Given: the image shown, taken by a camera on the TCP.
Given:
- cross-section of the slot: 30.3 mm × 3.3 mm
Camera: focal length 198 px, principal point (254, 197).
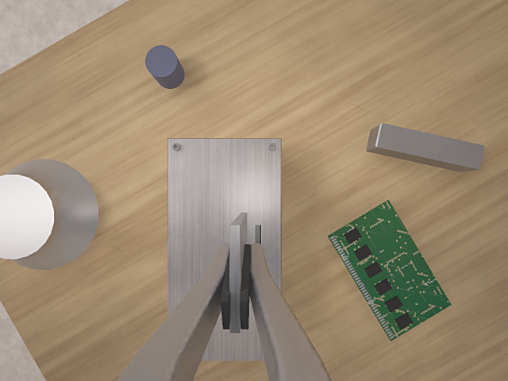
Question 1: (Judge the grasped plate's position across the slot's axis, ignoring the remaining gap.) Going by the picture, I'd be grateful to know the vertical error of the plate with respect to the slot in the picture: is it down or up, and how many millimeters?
Up, 8 mm

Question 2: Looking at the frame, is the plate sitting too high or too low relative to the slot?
Too high

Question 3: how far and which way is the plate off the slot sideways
7 mm left
